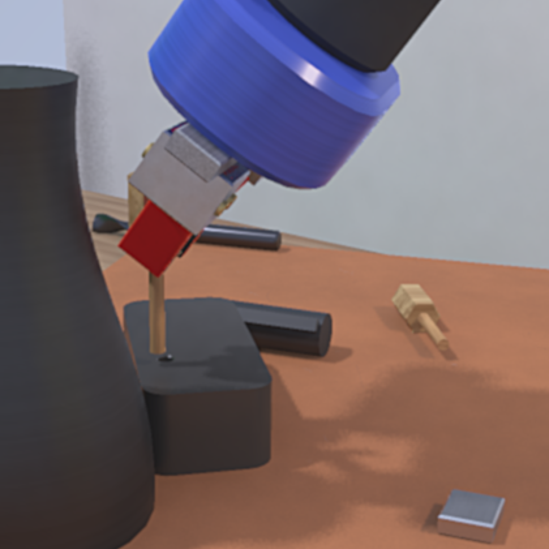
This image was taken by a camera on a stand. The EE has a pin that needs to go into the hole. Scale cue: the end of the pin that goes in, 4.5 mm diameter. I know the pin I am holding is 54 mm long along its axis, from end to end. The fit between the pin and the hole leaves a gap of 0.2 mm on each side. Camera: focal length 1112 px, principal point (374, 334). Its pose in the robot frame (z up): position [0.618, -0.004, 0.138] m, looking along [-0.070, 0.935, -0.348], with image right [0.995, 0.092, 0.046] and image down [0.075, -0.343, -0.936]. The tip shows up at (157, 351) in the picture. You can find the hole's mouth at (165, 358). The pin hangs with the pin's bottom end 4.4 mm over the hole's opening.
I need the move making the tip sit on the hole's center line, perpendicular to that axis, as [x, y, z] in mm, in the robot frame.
[0.9, 5.2, 0.0]
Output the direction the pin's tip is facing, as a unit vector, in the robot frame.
[0.00, 0.00, -1.00]
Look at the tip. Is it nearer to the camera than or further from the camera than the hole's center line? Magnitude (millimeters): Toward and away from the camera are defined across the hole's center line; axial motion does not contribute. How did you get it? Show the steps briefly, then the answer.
Tip at (157, 351), hole at (165, 358)
Gap along the axis ≈ 4.4 mm
Pushed straight in, it lands at (158, 364)
Its miss has a component of 5.9 px nearer to the camera
Scale that way ≈ 1.24 px/mm
Offset = 5.9 / 1.24 = 4.8 mm
So: nearer, 4.8 mm
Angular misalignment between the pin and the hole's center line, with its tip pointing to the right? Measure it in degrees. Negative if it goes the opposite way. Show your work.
Tip at (157, 351)
20 mm back along its center line: (156, 287)
If it were straight, that would be at (156, 287)
The difference has a component of 0.2 px to the right
At about 3.49 px/mm, that's 0.2 / 3.49 = 0.1 mm
Its back end leans asin(0.1 / 20) = 0° that way
So: 0
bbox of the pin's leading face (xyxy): [150, 348, 165, 354]
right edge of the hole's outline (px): (173, 358)
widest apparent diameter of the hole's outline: 16 px
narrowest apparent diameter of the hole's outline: 6 px
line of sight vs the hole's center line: 68°
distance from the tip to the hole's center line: 5.3 mm
